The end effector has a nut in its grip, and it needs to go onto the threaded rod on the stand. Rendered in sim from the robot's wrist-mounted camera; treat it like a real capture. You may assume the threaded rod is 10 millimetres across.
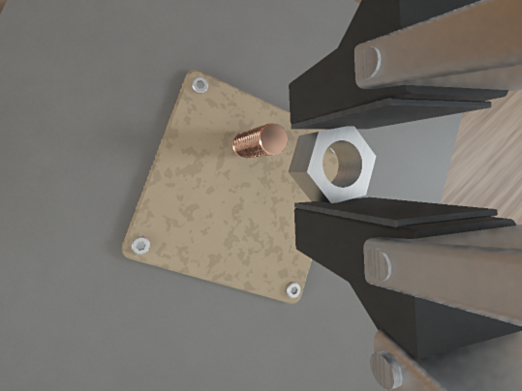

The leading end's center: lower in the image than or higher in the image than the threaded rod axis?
lower
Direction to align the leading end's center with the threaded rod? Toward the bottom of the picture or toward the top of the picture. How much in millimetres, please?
8.5 mm up
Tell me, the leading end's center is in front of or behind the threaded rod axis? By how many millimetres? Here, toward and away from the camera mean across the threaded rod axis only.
1.2 mm behind
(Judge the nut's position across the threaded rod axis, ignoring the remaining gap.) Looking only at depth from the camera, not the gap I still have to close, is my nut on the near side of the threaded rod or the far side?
It's on the far side.
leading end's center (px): (320, 164)
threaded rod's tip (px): (274, 138)
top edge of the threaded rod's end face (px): (272, 123)
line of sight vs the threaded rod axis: 27 degrees
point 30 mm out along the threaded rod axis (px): (337, 125)
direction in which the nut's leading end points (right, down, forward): [-0.31, 0.03, 0.95]
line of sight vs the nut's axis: 34 degrees
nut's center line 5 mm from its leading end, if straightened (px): (333, 164)
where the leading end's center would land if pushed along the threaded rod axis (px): (281, 166)
